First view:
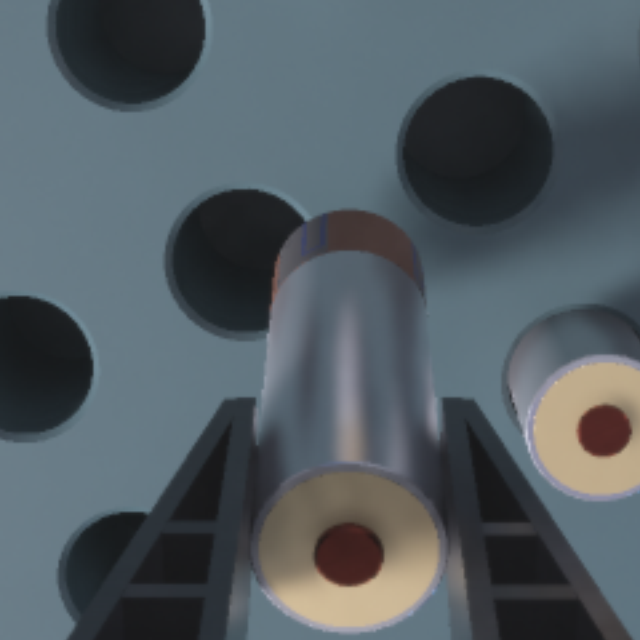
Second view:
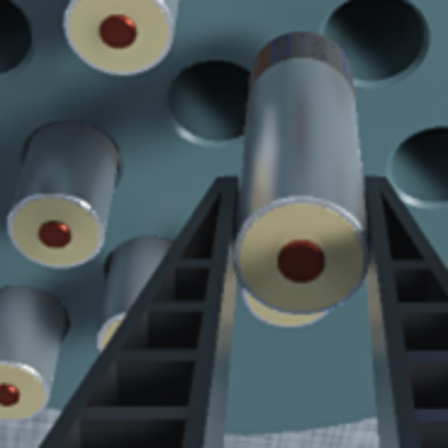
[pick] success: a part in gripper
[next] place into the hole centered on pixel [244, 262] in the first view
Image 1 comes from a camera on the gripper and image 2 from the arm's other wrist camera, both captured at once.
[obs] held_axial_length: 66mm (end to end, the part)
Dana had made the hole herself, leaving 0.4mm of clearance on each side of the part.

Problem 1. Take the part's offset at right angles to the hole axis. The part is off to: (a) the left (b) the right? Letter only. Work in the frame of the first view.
b
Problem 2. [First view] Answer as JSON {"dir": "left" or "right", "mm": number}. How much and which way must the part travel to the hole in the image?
{"dir": "left", "mm": 13.5}
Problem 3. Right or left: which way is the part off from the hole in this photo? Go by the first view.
It's off to the right.
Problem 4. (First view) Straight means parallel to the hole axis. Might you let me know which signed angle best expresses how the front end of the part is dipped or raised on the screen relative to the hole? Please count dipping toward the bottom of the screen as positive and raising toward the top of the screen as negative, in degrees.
-11°
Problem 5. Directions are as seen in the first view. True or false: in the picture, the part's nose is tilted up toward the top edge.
True
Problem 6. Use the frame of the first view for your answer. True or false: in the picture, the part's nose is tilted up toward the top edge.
True
